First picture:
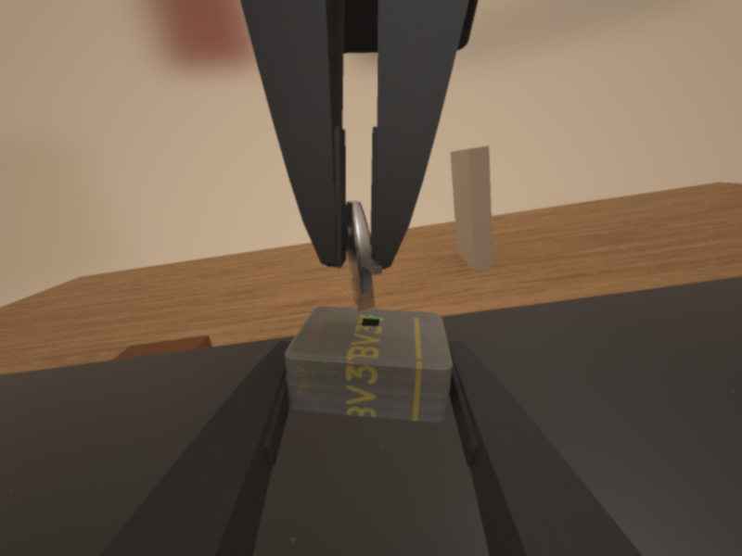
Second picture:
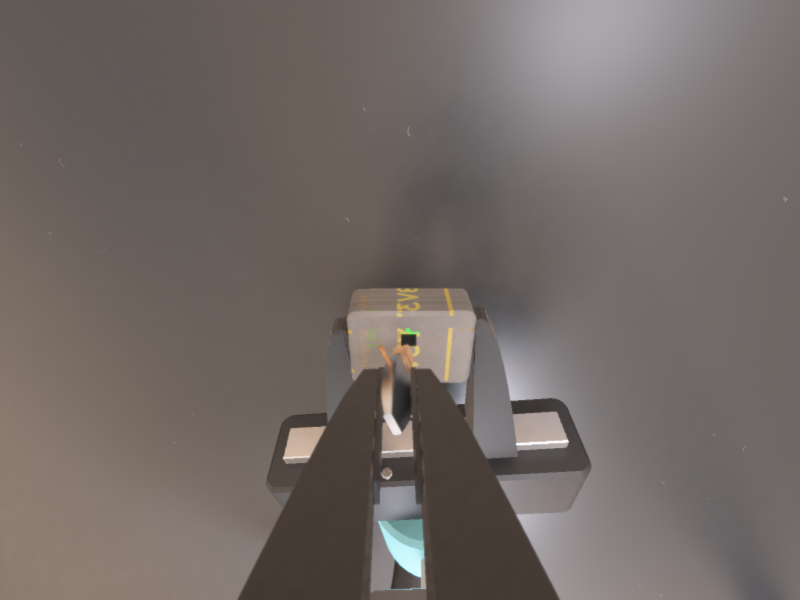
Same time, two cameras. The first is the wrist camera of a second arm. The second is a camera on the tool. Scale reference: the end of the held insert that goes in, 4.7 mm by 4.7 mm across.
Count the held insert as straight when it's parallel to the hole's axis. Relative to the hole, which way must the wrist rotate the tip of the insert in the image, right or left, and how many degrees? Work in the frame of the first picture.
Left, 6 degrees
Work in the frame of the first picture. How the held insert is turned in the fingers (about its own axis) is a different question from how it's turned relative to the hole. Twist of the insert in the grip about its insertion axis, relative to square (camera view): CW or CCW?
CCW
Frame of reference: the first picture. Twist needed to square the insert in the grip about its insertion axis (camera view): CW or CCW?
CW
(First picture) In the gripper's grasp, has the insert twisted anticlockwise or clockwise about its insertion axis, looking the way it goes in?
Anticlockwise
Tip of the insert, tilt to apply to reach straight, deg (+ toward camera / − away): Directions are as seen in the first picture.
-2°
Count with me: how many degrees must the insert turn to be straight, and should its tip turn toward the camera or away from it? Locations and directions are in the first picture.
2 degrees, away from the camera.
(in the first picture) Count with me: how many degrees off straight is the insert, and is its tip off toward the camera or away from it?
2 degrees, toward the camera.
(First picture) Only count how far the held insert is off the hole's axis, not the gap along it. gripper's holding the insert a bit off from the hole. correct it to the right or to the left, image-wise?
to the right
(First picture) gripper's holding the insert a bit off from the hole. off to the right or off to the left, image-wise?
to the left
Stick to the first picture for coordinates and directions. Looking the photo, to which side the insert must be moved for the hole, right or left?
Right
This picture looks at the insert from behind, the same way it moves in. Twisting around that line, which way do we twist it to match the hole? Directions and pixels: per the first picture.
Clockwise.
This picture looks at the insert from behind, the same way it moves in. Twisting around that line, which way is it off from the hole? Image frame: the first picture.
Counterclockwise.
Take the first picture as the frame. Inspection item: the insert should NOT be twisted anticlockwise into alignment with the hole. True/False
True
